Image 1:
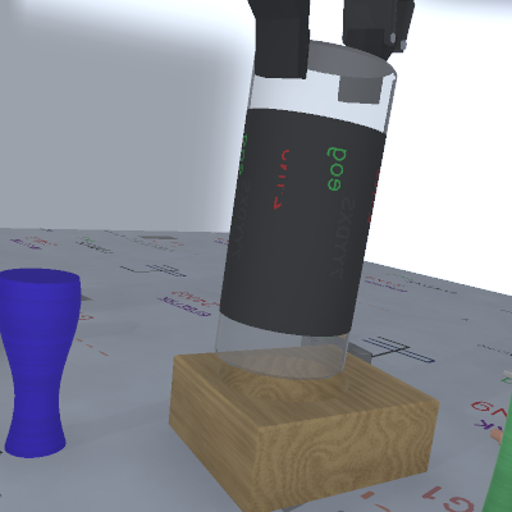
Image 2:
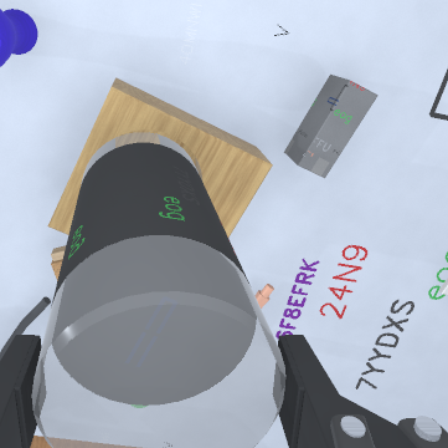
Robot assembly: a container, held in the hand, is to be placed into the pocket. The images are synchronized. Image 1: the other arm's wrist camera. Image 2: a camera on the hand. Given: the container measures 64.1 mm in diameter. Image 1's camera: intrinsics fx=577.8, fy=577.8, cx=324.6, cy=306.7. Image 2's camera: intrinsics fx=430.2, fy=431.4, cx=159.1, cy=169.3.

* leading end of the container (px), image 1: [279, 358]
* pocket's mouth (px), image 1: [283, 376]
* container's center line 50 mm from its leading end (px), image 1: [295, 258]
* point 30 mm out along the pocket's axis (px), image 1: [291, 317]
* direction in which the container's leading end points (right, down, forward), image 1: [-0.17, 0.97, 0.19]
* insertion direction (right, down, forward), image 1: [-0.13, 0.97, 0.22]
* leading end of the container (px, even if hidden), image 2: [140, 187]
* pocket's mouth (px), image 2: [146, 185]
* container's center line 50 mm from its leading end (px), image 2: [145, 230]
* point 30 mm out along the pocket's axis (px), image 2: [146, 206]
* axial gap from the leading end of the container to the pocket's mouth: 9 mm
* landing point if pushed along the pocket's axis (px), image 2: [141, 181]
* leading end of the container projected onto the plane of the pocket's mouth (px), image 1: [277, 376]
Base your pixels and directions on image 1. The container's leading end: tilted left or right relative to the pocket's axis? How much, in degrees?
left, 2°
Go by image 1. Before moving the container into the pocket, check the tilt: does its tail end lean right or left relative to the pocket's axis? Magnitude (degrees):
right, 2°
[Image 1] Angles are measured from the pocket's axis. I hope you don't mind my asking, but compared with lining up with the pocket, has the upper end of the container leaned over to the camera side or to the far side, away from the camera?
Far side
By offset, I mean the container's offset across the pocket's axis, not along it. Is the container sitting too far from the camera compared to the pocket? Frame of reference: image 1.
No
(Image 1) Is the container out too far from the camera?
No
